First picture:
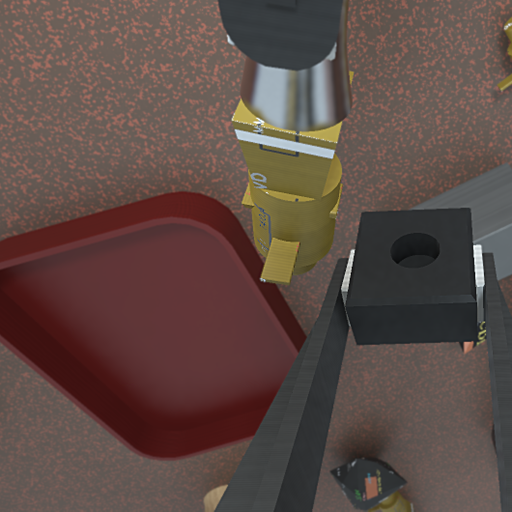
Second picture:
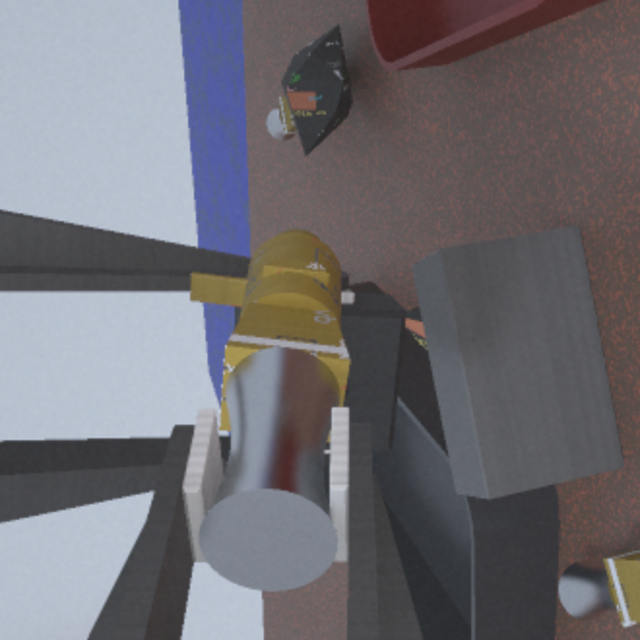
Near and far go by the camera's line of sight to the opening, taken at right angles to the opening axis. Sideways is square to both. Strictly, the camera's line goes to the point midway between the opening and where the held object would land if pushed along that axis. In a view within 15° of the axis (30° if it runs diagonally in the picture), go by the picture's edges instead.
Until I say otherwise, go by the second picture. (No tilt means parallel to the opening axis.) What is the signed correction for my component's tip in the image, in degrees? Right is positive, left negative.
-17.1°
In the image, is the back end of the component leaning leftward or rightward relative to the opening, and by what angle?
Leftward, 17.1°
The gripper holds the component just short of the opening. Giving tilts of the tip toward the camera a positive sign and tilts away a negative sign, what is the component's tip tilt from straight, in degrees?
+9.4°
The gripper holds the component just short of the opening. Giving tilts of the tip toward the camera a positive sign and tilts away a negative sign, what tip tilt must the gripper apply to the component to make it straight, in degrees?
-9.4°
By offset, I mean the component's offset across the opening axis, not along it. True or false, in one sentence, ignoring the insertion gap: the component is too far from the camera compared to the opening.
False, it is not too far from the camera.
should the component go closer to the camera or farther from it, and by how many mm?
farther from the camera, 25 mm
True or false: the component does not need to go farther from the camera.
False
